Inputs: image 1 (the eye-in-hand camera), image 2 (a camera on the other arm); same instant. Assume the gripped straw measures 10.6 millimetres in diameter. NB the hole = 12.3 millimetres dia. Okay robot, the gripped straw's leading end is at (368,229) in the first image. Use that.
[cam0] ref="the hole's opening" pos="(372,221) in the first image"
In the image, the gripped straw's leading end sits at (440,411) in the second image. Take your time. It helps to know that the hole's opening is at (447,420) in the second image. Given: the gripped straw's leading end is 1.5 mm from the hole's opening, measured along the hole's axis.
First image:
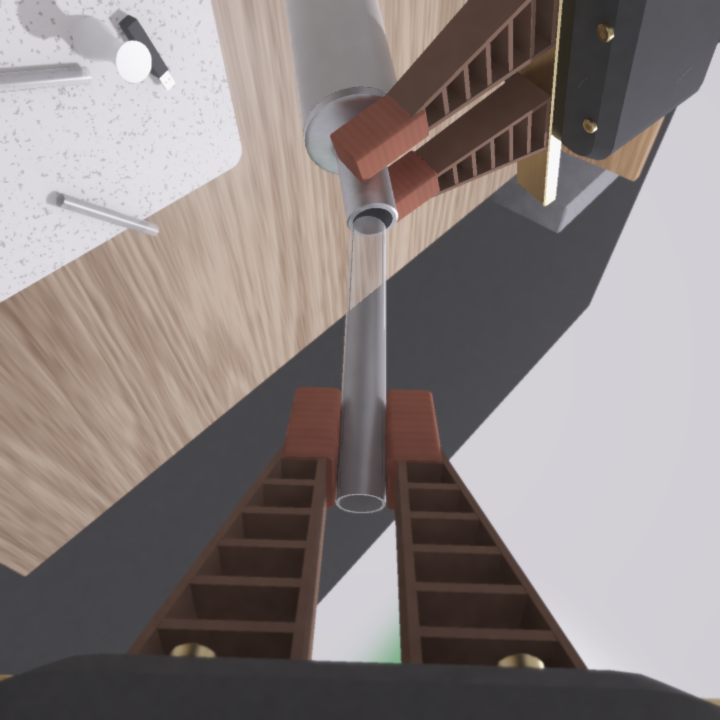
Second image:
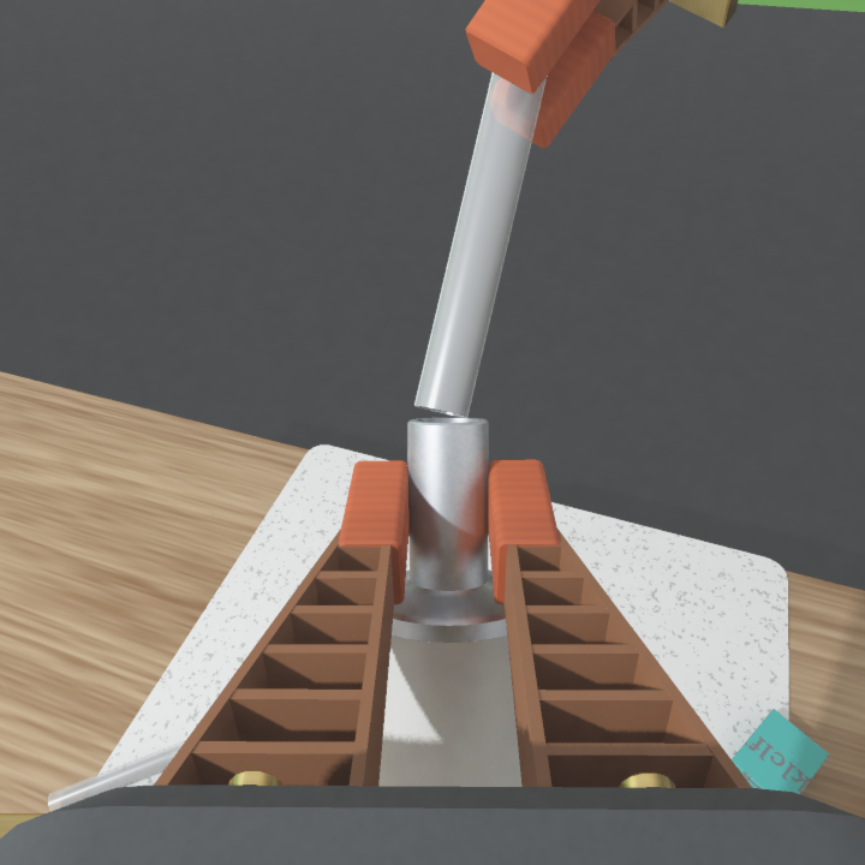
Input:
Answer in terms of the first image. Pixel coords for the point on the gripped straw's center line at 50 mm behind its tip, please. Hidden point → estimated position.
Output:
(364,364)
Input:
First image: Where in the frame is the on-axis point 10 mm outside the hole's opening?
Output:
(377,248)
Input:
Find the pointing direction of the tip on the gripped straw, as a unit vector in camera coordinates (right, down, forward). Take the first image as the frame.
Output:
[0.03, -0.81, 0.59]
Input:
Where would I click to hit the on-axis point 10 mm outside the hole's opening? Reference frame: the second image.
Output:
(447,367)
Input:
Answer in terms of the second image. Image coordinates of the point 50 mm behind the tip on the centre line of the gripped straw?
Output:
(499,162)
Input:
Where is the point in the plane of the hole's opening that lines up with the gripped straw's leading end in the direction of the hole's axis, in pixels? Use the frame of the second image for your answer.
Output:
(440,419)
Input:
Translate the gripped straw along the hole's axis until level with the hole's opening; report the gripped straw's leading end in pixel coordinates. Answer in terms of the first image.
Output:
(367,225)
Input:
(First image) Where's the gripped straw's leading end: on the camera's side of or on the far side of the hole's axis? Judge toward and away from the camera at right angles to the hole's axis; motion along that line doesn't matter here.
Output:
Far side
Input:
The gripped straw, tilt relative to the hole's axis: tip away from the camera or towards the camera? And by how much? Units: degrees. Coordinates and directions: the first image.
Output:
Away, 12.8°
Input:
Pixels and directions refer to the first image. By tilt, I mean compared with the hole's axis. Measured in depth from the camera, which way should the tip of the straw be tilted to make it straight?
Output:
Toward the camera
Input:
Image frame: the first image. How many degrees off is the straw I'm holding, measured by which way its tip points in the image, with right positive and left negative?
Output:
8.0°
